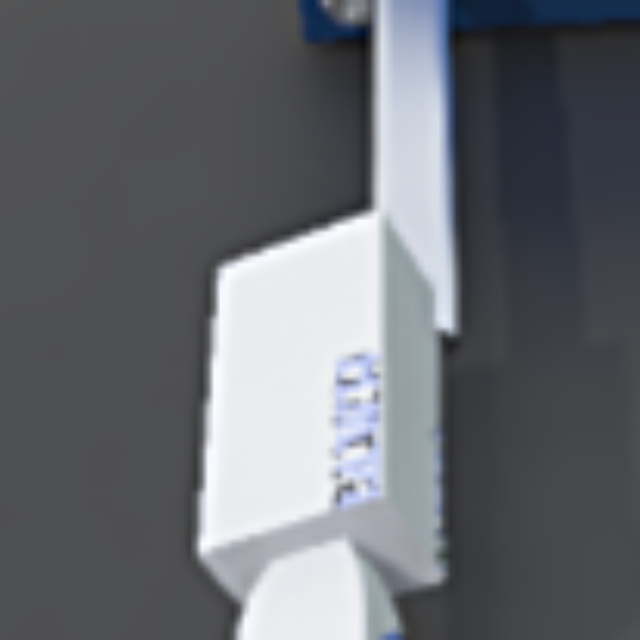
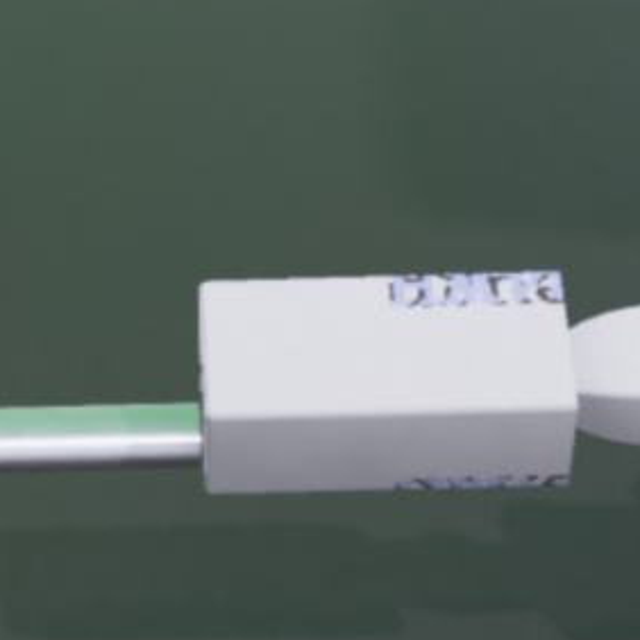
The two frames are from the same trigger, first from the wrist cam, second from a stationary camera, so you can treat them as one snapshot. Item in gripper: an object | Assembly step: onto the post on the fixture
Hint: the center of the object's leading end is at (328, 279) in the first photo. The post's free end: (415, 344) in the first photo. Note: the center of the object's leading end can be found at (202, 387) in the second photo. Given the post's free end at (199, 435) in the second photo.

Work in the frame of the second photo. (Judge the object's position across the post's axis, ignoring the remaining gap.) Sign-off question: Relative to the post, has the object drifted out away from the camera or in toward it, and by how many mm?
In toward the camera, 7.9 mm

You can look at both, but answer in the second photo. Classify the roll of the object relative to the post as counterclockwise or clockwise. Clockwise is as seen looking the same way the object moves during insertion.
Counterclockwise
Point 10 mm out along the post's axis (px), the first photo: (417, 456)
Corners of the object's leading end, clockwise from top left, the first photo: (216, 266), (382, 205), (438, 294), (278, 348)
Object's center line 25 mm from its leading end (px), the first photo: (322, 586)
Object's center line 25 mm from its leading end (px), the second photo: (584, 377)
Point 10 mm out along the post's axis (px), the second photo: (347, 431)
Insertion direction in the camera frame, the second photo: [-1.00, 0.03, 0.05]
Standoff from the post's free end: 0.2 mm
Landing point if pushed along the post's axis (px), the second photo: (199, 387)
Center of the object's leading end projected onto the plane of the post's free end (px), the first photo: (328, 278)

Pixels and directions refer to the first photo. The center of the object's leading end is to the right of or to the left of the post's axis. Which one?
Left
